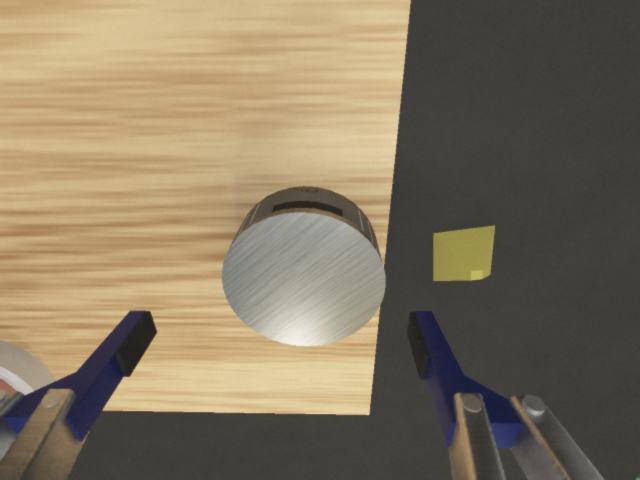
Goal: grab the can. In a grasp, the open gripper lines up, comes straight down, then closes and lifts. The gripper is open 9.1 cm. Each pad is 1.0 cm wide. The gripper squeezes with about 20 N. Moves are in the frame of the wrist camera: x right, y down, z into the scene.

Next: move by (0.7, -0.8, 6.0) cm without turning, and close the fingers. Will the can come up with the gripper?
Yes

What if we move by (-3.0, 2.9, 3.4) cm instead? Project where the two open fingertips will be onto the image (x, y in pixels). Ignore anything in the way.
(125, 364) and (322, 366)

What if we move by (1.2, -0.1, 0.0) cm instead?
(188, 318) and (442, 319)

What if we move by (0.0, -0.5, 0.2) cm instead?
(156, 305) and (406, 306)

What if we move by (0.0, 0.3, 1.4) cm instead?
(171, 320) and (399, 321)

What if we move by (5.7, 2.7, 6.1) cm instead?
(314, 343) and (484, 344)

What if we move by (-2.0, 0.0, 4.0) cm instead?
(154, 301) and (343, 301)

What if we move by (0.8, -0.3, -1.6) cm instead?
(154, 324) and (447, 325)

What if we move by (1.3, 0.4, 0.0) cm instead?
(190, 332) and (444, 333)
